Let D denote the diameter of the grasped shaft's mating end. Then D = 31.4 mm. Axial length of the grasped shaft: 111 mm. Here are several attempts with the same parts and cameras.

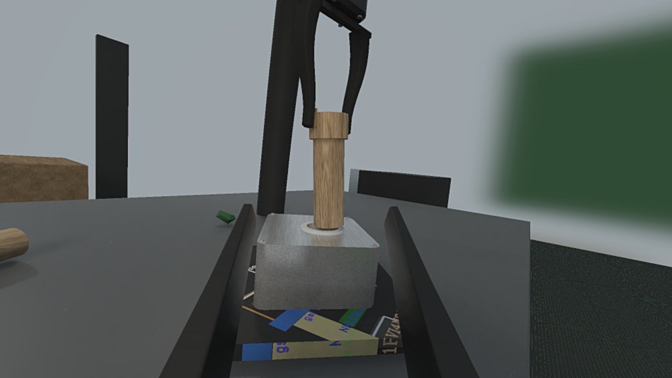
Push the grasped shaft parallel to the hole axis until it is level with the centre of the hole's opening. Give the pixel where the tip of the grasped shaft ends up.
[328, 226]
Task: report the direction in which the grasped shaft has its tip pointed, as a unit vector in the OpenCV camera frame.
[0.00, 0.99, 0.15]
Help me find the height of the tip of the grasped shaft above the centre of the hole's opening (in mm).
2.2 mm

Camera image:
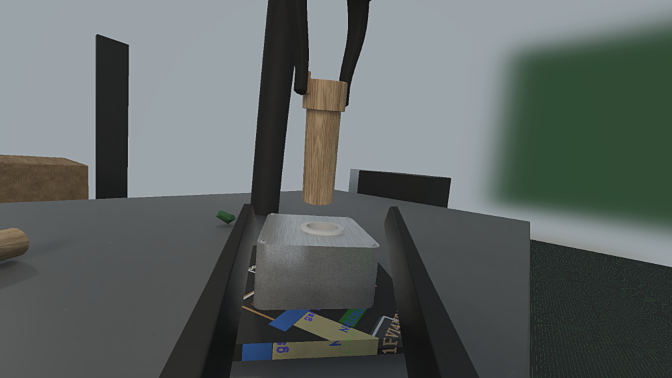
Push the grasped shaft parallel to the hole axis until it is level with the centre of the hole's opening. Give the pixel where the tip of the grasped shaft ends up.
[315, 226]
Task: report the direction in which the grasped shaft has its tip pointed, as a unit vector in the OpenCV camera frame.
[-0.08, 0.94, 0.32]
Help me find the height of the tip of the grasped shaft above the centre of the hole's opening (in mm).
28.1 mm

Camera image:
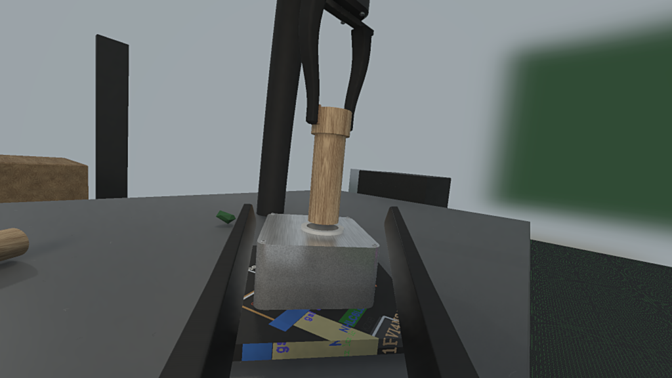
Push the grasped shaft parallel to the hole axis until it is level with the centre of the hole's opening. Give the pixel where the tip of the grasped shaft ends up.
[322, 226]
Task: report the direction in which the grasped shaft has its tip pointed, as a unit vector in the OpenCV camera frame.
[-0.09, 0.99, 0.10]
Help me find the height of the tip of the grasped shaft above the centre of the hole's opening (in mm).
5.6 mm

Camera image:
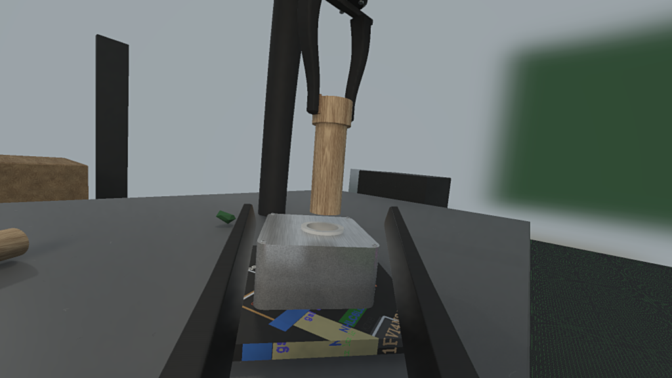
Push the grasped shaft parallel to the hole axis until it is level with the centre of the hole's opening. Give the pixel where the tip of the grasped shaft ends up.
[323, 226]
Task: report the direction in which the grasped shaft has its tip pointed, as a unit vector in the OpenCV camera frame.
[-0.07, 0.99, 0.08]
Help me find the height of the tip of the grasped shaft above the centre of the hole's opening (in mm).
15.2 mm

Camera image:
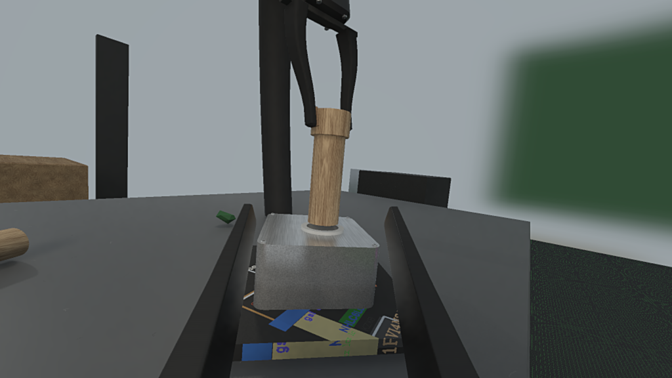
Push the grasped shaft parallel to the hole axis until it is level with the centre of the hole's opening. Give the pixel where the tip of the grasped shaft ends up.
[322, 226]
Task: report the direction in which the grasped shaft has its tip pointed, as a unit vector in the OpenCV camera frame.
[-0.08, 0.99, 0.09]
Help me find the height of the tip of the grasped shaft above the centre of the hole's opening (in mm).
4.5 mm

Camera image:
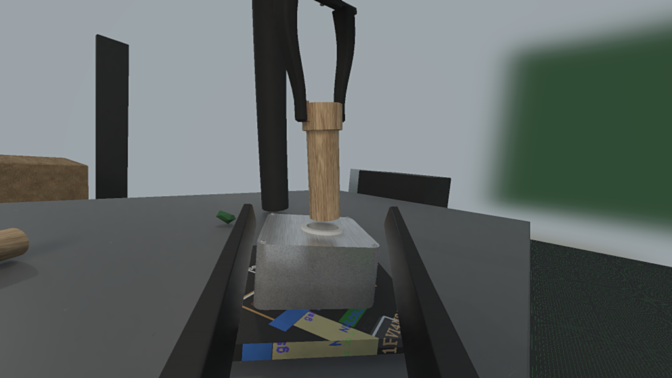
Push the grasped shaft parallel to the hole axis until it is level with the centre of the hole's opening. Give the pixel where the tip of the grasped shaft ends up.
[324, 226]
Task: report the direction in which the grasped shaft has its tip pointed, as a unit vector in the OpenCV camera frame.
[0.02, 0.98, 0.20]
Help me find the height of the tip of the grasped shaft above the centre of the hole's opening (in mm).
10.1 mm

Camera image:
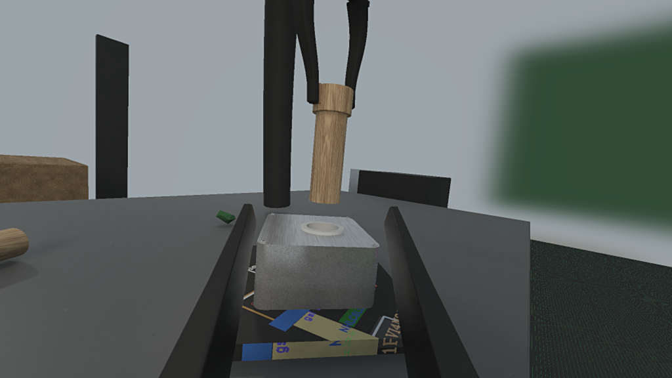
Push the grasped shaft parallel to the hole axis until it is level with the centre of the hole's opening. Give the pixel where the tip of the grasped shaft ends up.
[322, 226]
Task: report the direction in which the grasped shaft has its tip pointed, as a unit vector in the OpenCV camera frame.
[-0.09, 0.99, 0.10]
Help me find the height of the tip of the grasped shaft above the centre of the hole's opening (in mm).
26.4 mm

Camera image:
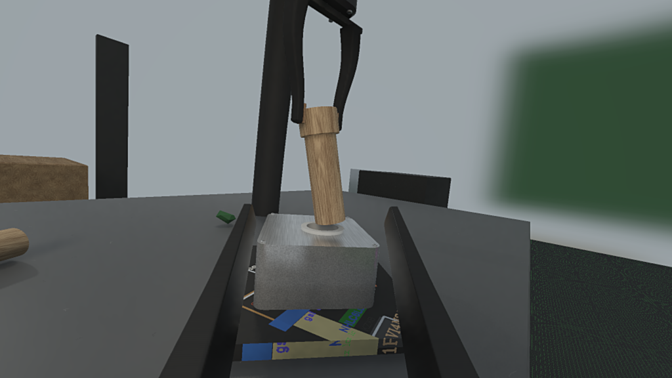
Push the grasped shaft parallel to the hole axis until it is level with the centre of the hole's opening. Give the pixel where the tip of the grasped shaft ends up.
[329, 226]
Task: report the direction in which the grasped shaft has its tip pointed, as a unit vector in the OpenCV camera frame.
[0.11, 0.98, 0.13]
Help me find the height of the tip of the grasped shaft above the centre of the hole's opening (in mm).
6.7 mm
